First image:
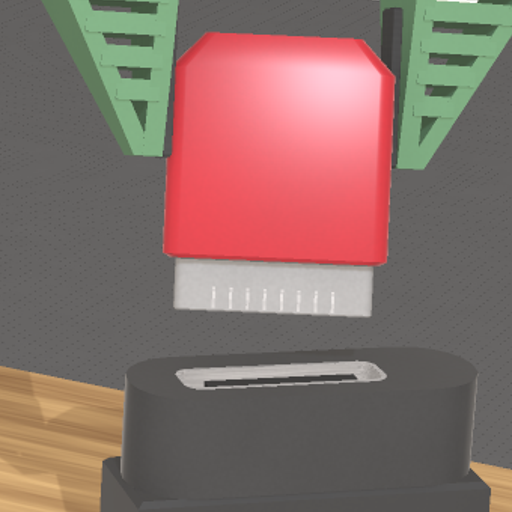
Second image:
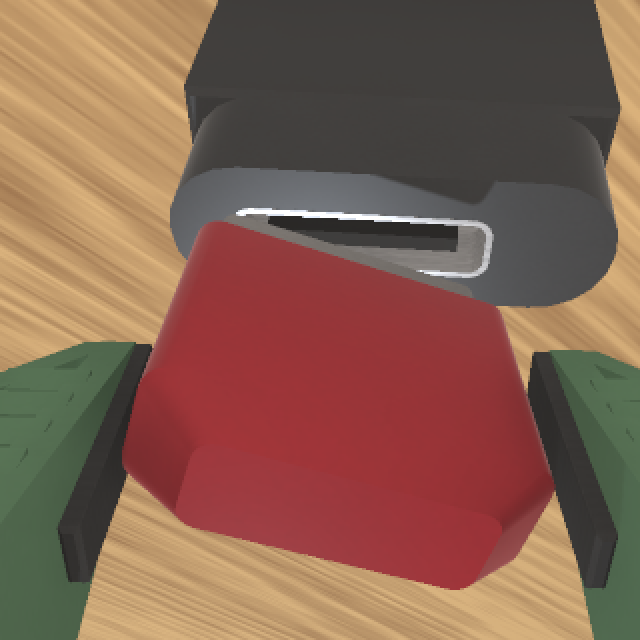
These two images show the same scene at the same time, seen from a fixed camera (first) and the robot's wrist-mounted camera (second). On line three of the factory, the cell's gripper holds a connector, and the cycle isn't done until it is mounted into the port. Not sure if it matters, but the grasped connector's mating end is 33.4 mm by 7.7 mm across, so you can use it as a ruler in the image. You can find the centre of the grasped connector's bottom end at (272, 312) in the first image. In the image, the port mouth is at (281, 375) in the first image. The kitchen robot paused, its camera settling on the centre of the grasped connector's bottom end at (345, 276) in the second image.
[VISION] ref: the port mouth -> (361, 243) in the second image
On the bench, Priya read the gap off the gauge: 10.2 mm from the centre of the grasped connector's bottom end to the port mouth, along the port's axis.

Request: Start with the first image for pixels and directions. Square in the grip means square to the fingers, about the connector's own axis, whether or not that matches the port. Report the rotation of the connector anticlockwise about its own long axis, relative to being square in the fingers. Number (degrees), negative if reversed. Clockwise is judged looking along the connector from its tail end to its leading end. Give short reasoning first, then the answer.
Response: Across its leading end, its midline runs from (173, 308) to (370, 317)
Square in the fingers, that would run from (177, 309) to (364, 316)
So it's rolled about 17° clockwise
So: -17

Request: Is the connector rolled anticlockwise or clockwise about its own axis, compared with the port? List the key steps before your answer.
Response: Across its leading end, its midline runs from (173, 308) to (370, 317)
Matched to the port, that would run from (177, 309) to (364, 315)
So it's rolled about 18° clockwise
So: clockwise

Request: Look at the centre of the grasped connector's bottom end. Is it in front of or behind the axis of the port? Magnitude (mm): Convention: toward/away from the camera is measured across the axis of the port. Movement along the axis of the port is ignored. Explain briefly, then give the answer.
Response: The first image: leading end at (272, 312), port at (281, 375)
The second image: leading end at (345, 276), port at (361, 243)
Let g be the gap along the axis, d the offset away from the first image's camera, and s the offset to the right in the first image
s ≈ -2.3 mm
In the first image it looks 10.4 mm out along the axis: 0.94 g + 0.33 d = 10.4
In the second image it looks 4.3 mm out along the axis: 0.64 g - 0.74 d + 0.2 s = 4.3
Solving: g = 10.2 mm, d = 2.4 mm
So: behind, 2.4 mm

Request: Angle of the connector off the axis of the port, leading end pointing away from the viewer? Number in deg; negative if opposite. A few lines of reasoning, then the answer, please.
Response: If it were straight, the connector would be seen about 72° from end-on
It's seen about 88° from end-on
Its tail end leans 88 - 72 = 16° away from the viewer, so its leading end points toward the viewer
So: -16

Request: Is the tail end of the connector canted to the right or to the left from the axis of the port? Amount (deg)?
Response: left, 1 deg

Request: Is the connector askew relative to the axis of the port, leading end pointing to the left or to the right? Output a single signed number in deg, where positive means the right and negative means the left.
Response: 1

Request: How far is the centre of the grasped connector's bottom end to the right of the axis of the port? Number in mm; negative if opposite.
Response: -2.3

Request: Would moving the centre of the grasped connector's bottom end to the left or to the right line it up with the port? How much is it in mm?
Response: right, 2.3 mm
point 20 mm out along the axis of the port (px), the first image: (289, 262)
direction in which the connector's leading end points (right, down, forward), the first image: [-0.04, 1.00, 0.00]
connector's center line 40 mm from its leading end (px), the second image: (341, 470)
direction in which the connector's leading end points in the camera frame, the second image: [-0.01, -0.52, 0.85]
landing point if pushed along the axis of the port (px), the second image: (351, 226)
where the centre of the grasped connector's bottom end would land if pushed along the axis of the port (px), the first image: (268, 369)
